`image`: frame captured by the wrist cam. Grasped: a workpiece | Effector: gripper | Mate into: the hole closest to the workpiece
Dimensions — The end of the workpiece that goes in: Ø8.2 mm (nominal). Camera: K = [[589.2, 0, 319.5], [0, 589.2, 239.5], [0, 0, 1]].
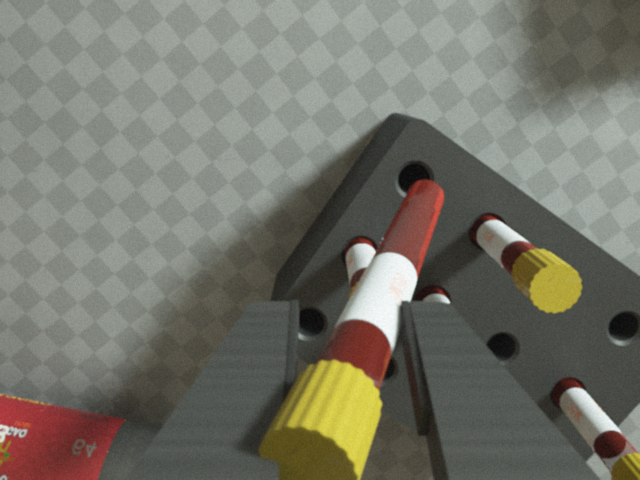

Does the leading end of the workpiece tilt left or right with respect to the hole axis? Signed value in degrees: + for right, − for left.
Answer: 17
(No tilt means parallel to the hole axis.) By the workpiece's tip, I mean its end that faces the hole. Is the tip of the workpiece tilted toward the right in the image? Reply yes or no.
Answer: yes
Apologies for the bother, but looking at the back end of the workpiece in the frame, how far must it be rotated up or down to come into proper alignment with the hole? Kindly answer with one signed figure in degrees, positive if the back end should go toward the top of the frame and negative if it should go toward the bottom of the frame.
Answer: +8°
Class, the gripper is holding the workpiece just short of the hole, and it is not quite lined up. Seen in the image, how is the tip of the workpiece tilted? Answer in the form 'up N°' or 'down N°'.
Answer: up 8°
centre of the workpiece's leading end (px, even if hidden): (426, 195)
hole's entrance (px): (414, 180)
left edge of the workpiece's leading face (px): (410, 194)
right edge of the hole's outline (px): (430, 180)
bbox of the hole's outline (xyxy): [398, 163, 430, 196]
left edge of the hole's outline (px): (398, 180)
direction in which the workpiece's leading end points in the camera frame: [0.29, -0.37, 0.88]
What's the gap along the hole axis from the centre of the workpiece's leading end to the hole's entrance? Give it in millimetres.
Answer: Can't tell exactly from nearly end-on: probably 23 to 40 mm. A side view would settle it.
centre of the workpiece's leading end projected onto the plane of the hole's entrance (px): (409, 179)
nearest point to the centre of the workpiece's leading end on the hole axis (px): (431, 196)
